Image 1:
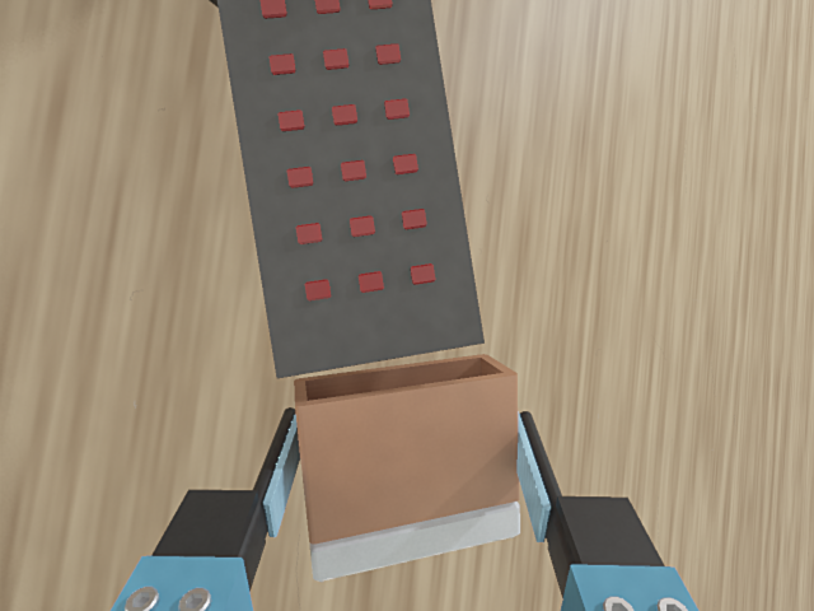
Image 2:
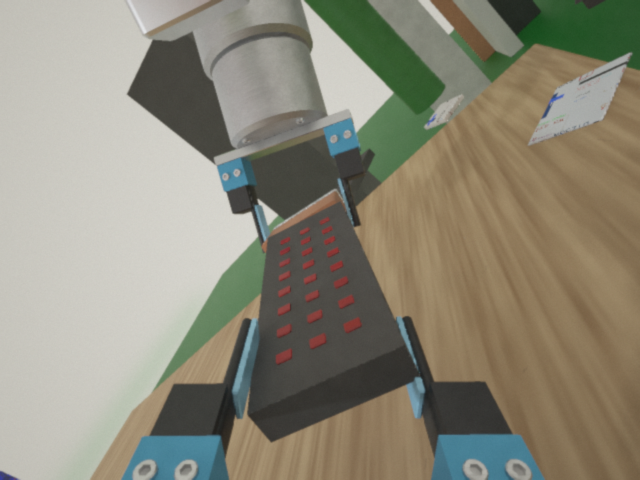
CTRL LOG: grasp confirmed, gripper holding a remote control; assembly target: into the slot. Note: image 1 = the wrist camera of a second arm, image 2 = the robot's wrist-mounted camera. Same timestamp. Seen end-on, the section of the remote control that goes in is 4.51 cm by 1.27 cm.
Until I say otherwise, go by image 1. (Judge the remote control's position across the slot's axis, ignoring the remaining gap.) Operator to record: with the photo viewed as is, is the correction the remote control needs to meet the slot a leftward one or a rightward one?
Rightward

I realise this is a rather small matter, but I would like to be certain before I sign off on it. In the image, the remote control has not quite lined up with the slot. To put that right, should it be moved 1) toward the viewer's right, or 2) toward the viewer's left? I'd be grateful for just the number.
1

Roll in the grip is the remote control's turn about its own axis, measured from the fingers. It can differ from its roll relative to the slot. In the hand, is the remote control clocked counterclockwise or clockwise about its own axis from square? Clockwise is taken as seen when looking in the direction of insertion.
counterclockwise

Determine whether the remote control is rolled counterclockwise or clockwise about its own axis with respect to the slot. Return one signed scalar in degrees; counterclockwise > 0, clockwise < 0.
-6

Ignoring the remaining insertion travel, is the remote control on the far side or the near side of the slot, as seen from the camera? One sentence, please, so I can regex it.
It is on the near side.

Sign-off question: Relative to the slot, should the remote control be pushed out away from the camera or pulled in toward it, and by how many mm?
Out away from the camera, 5 mm

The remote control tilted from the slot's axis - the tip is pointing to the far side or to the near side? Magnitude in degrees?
10° to the near side

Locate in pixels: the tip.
(381, 357)

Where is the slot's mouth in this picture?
(403, 376)

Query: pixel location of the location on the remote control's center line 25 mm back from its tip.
(364, 248)

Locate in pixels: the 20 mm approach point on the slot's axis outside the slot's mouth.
(398, 294)

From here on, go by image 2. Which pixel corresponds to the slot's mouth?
(305, 236)

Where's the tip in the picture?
(308, 229)

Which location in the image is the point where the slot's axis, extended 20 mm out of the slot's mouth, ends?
(301, 247)

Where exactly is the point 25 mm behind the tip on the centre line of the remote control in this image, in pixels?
(311, 248)

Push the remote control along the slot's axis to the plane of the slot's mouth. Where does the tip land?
(310, 225)

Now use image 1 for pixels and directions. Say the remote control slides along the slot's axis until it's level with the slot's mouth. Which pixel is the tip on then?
(383, 385)
